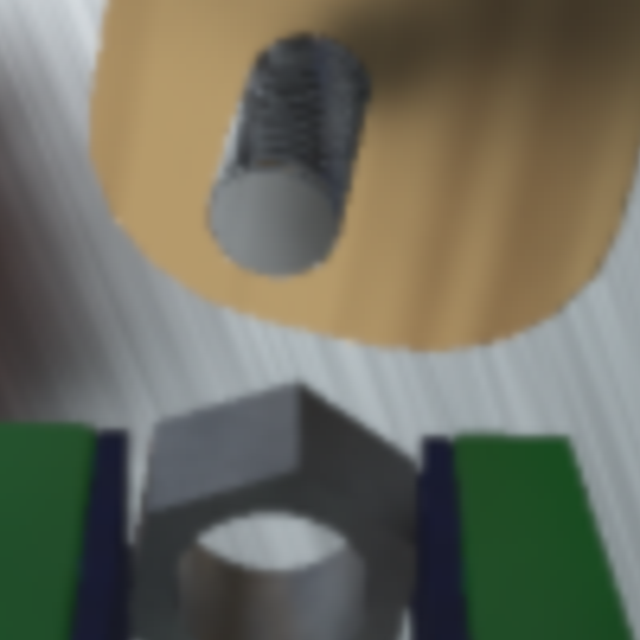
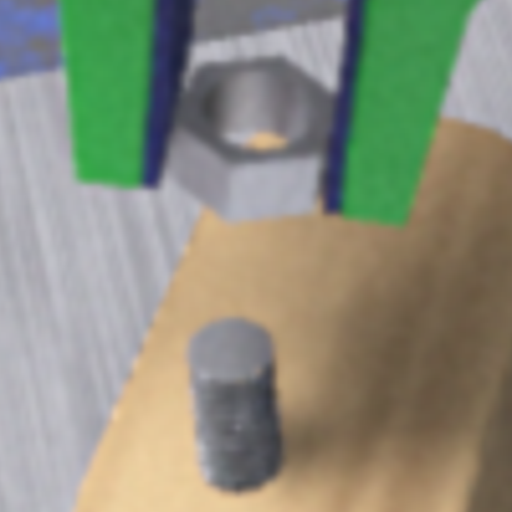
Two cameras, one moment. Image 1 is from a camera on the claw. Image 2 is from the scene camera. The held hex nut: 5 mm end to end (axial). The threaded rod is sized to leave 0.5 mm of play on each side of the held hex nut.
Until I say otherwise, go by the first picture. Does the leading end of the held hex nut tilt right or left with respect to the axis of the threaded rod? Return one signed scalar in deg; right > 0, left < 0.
-8
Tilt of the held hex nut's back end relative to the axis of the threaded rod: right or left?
Right
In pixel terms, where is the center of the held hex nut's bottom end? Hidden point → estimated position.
(273, 495)
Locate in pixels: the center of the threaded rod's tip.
(272, 224)
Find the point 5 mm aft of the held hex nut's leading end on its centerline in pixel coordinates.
(271, 591)
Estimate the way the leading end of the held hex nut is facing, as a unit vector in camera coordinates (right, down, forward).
[0.02, -0.41, 0.91]
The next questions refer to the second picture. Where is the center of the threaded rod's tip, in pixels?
(230, 347)
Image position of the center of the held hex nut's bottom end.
(252, 168)
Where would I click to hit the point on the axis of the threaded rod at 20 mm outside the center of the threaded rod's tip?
(208, 124)
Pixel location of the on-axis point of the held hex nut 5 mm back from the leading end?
(258, 110)
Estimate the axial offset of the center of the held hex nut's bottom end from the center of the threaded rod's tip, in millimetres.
16.5 mm
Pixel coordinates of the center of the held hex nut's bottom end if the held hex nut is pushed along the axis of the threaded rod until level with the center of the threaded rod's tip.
(268, 351)
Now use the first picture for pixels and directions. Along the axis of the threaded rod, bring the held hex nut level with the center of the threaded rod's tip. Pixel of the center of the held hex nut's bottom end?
(331, 234)
